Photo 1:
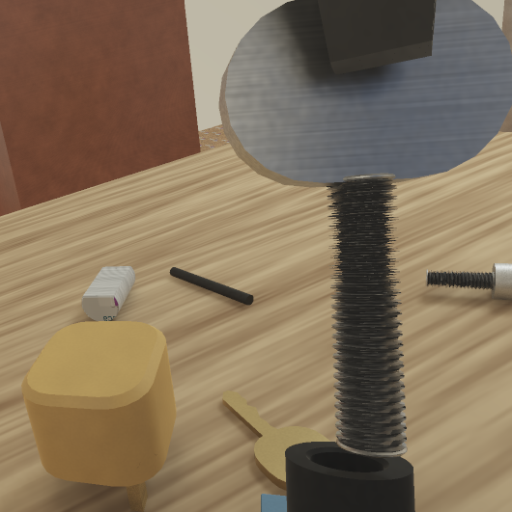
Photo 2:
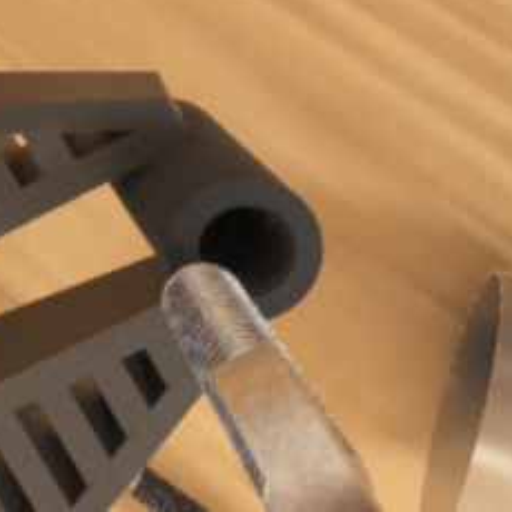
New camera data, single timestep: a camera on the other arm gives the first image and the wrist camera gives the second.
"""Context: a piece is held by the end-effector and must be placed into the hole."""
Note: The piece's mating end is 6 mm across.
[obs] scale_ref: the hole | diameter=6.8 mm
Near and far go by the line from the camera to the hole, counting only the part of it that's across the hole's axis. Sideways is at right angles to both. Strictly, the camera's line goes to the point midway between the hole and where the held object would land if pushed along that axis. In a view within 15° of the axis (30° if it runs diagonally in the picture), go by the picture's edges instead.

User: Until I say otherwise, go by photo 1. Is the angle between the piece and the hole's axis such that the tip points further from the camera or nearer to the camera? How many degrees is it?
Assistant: Further, 2°

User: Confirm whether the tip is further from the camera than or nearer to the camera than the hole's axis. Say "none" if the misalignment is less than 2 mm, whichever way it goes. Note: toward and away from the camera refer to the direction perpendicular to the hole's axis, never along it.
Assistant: Nearer
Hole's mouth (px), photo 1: (346, 458)
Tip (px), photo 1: (370, 447)
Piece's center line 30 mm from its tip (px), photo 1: (358, 131)
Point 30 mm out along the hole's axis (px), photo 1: (335, 170)
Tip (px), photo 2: (201, 299)
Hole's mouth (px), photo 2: (245, 251)
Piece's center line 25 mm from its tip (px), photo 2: (316, 490)
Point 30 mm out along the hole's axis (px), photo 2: (428, 466)
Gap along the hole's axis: 2.7 mm
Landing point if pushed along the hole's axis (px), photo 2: (191, 285)
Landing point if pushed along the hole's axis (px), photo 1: (371, 476)
